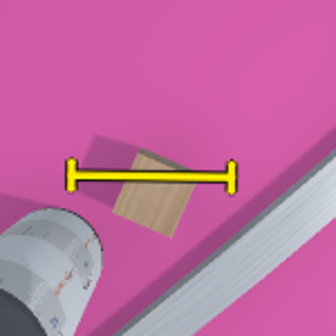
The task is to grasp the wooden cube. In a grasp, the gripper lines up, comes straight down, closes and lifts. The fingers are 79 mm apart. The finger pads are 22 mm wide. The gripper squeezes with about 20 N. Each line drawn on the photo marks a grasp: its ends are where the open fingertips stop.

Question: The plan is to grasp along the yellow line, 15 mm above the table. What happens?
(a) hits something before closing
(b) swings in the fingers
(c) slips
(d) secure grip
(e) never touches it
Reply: d
